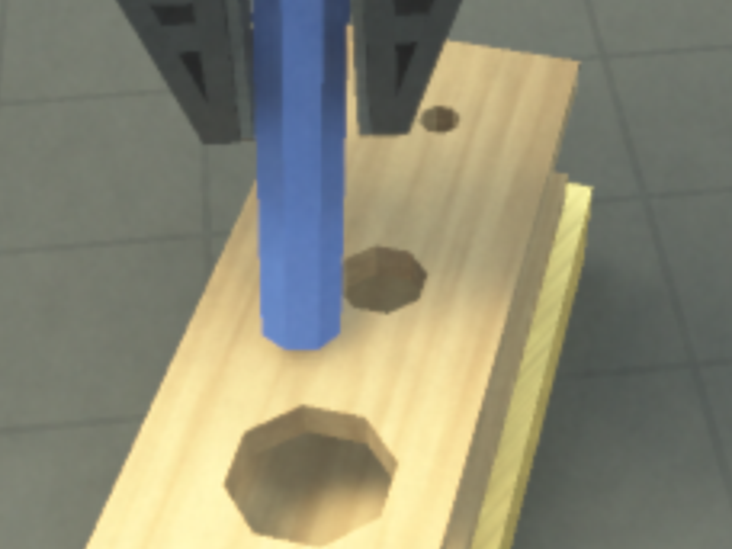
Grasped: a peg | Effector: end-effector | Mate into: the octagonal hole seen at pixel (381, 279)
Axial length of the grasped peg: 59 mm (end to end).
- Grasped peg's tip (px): [300, 323]
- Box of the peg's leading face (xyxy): [260, 297, 340, 350]
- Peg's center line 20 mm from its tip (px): [300, 203]
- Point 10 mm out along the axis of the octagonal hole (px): [379, 228]
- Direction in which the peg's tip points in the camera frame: [-0.08, 0.69, 0.72]
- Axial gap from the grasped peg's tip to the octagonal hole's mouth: 2.1 mm
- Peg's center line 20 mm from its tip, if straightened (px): [287, 216]
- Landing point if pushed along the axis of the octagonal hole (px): [301, 333]

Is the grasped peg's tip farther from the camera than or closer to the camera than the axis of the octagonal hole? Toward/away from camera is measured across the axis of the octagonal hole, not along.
Closer

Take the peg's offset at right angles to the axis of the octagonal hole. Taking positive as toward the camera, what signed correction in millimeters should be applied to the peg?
-8.8 mm

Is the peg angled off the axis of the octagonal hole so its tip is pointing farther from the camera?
No

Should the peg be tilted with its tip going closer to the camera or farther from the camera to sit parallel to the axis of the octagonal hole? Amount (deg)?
7° farther
